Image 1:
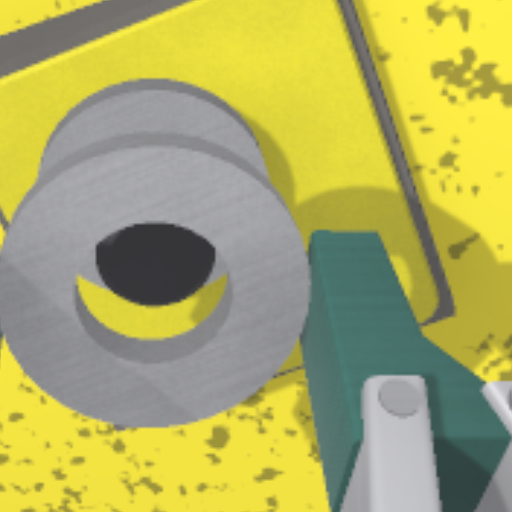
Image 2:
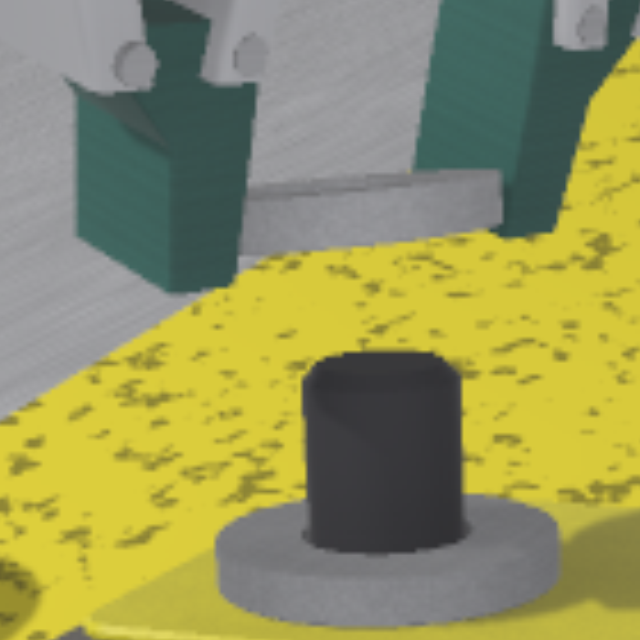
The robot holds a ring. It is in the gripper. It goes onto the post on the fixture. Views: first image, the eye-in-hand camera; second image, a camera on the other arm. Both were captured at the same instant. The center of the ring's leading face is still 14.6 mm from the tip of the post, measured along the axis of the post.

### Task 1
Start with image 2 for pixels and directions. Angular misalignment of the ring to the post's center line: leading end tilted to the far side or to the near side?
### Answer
Near side

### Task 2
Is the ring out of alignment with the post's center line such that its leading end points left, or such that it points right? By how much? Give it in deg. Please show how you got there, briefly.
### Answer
Leading end at (327, 237)
10 mm back along its center line: (319, 154)
If it were straight, that would be at (323, 154)
The difference has a component of 4.2 px left
At about 8.2 px/mm, that's 4.2 / 8.2 = 0.5 mm
Its rear end leans asin(0.5 / 10) = 3° that way, so its leading end points right
Final answer: Right, 3 degrees

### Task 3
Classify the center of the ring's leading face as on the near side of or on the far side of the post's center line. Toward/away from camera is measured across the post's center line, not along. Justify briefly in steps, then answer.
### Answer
Image 2: leading end at (327, 237), post at (380, 361)
Image 1: leading end at (152, 273), post at (155, 262)
Let g be the gap along the axis, d the offset away from image 2's camera, and s the offset to the right in image 2
s ≈ -5.7 mm
In image 2 it looks 15.3 mm out along the axis: 0.98 g + 0.19 d = 15.3
In image 1 it looks 1.4 mm out along the axis: 0.54 g - 0.6 d + 0.59 s = 1.4
Solving: g = 14.6 mm, d = 5.2 mm
Final answer: Far side
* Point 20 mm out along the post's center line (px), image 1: (158, 340)
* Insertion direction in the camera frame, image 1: [-0.03, -0.39, 0.92]
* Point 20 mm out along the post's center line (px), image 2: (372, 196)
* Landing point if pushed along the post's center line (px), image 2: (333, 355)
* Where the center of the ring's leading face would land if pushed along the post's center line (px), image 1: (150, 222)
